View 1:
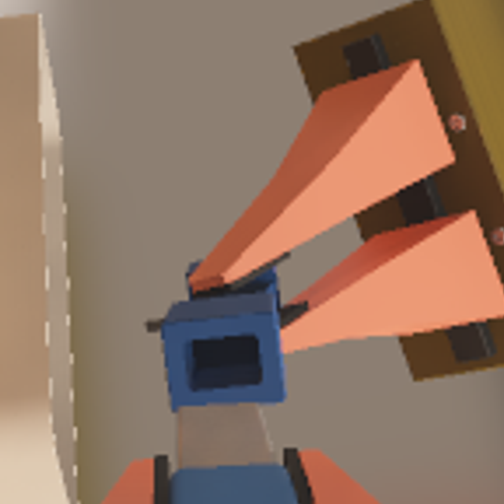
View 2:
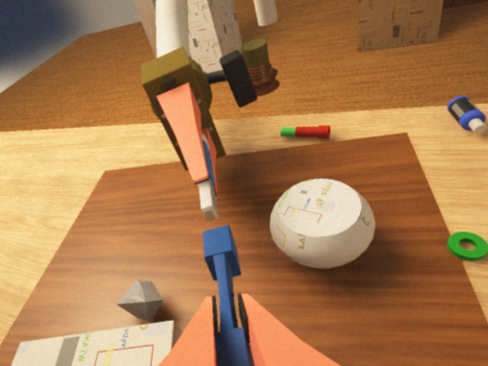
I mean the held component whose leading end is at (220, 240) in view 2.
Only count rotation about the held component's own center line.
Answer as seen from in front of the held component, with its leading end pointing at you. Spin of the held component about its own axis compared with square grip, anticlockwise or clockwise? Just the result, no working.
clockwise
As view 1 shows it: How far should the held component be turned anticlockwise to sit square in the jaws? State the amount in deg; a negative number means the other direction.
12
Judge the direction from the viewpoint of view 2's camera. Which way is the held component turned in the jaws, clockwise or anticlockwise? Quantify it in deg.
12 degrees anticlockwise
